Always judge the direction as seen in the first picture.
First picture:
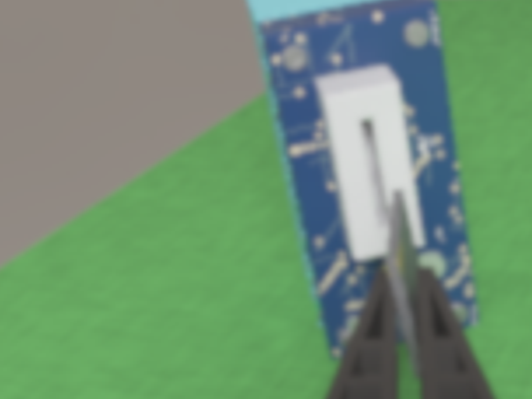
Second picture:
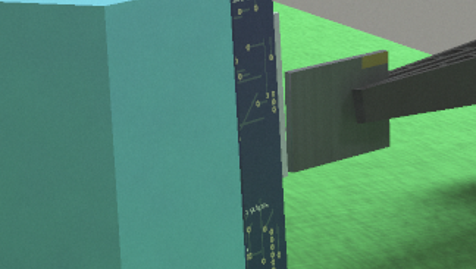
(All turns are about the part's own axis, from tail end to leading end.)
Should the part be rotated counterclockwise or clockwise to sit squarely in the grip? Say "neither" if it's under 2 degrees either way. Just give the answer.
clockwise
